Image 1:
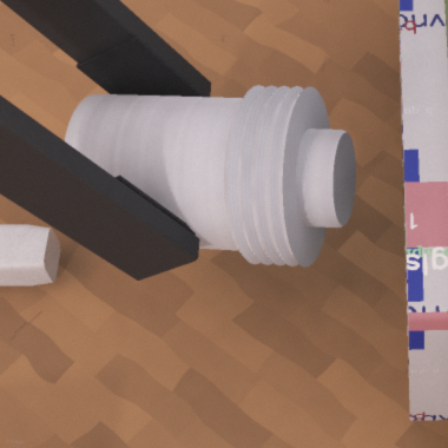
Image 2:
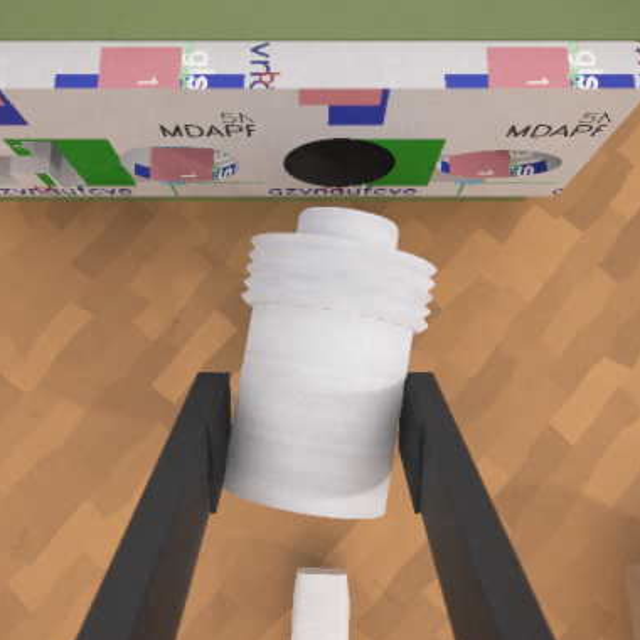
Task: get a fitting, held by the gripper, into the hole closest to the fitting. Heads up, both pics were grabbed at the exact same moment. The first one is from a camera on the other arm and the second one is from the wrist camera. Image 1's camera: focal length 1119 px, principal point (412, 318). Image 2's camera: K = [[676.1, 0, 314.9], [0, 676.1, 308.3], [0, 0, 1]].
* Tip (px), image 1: (344, 179)
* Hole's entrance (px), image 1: (403, 169)
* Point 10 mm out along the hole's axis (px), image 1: (361, 170)
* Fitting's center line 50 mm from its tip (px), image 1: (147, 171)
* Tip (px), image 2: (349, 221)
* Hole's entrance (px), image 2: (339, 164)
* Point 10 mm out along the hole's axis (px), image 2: (339, 204)
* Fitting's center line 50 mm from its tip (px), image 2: (312, 438)
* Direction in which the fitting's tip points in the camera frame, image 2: [0.17, -0.98, 0.10]
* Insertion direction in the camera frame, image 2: [0.00, -0.97, 0.23]
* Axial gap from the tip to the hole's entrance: 14 mm
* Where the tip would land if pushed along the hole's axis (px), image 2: (348, 165)
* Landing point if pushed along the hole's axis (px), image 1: (403, 177)
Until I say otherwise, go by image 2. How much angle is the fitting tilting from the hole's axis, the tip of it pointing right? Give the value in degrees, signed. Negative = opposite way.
+10
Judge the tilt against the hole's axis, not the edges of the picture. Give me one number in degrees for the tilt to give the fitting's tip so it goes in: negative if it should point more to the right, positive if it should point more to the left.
+10°
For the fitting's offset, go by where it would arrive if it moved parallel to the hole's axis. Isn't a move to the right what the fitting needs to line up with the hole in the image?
No
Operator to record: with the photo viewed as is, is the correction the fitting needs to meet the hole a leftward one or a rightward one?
Leftward
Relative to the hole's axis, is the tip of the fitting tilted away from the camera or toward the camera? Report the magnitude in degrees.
Toward, 7 degrees
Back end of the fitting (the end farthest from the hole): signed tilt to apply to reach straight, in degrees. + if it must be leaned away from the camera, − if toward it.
-7°
